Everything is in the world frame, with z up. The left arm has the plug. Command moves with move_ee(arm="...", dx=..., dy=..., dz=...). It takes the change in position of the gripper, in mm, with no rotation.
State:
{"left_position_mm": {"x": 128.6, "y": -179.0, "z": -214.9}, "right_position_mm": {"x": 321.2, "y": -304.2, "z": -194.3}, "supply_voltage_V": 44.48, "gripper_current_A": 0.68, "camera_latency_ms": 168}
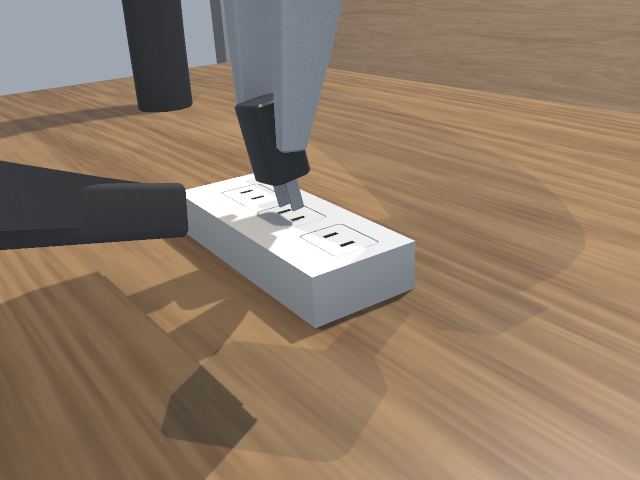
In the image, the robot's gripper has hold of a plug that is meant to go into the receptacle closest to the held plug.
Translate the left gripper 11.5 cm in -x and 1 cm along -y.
move_ee(arm="left", dx=-115.0, dy=-10.0, dz=0.0)
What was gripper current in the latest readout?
0.68 A
